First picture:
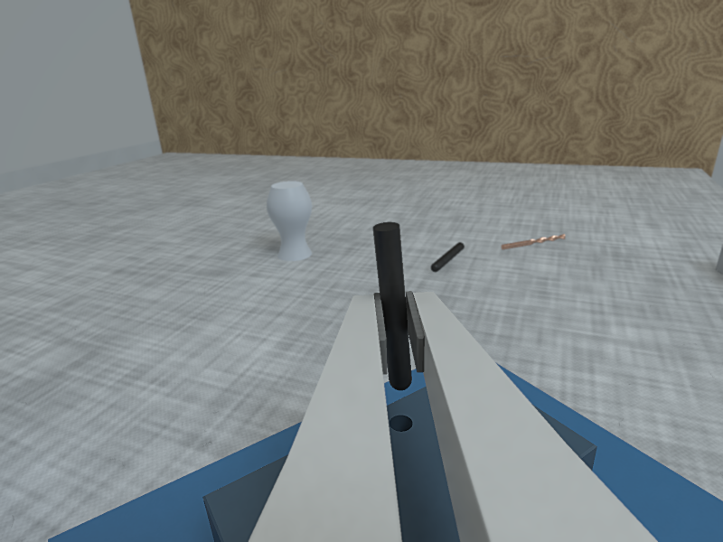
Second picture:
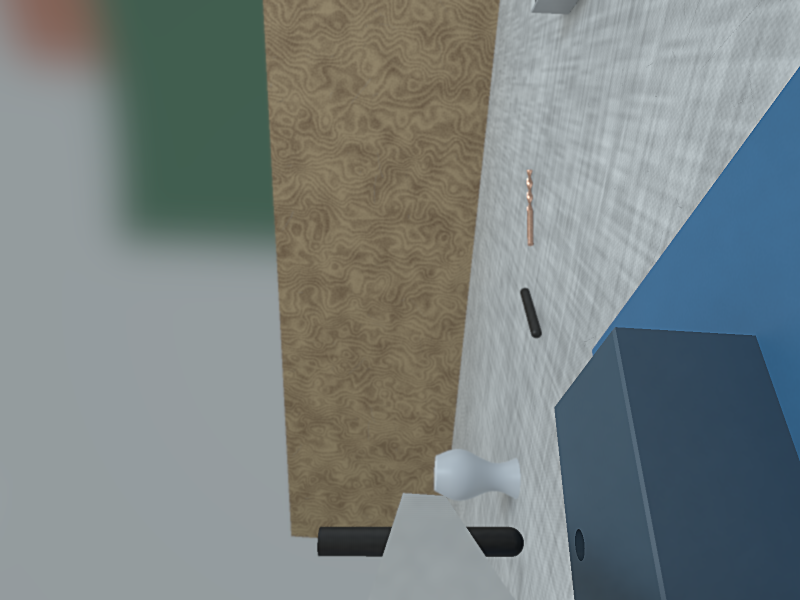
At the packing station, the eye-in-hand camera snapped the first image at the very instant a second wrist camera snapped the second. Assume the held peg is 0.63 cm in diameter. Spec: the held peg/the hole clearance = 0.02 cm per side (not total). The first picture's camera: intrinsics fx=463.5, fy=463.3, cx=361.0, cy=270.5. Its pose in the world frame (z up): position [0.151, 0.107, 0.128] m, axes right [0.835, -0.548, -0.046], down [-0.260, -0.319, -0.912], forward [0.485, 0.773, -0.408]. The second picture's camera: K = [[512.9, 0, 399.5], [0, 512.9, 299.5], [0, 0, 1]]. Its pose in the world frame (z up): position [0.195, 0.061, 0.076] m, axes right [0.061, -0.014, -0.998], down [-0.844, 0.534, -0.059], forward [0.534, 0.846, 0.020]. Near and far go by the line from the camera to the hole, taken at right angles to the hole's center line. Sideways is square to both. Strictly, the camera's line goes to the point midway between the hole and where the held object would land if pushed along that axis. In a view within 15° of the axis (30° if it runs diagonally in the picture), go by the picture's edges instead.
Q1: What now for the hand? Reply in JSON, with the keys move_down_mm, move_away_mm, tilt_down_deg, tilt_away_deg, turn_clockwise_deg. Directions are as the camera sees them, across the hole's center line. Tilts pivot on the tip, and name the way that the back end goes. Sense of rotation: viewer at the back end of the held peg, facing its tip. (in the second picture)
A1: {"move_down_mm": -0.1, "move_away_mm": 0.6, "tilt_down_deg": -3, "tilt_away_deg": -1, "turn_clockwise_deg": 0}
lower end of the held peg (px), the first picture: (401, 387)
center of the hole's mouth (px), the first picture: (401, 423)
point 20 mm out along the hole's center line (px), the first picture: (400, 364)
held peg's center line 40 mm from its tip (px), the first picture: (388, 252)
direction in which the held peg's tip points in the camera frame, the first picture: [0.11, 0.90, 0.41]
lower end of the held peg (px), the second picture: (523, 541)
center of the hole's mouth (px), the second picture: (579, 544)
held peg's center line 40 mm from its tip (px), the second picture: (348, 541)
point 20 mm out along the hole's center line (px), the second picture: (491, 538)
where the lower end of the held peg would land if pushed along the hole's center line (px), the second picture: (580, 545)
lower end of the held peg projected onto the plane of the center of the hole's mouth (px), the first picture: (401, 424)
